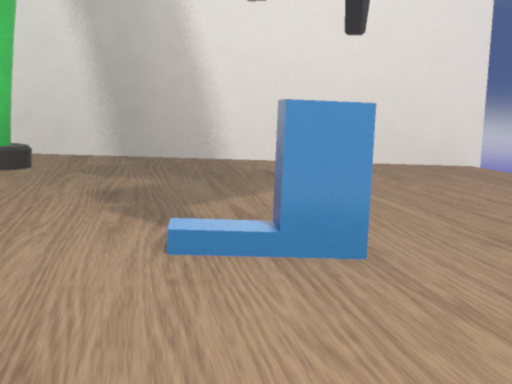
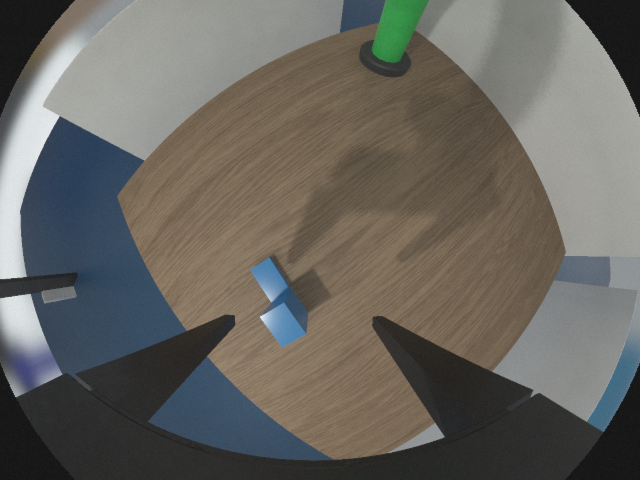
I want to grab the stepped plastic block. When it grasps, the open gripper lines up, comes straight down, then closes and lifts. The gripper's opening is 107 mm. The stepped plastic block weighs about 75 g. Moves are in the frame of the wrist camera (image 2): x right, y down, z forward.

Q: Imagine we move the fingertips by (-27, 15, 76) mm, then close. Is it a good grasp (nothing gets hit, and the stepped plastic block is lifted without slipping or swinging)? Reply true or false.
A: true
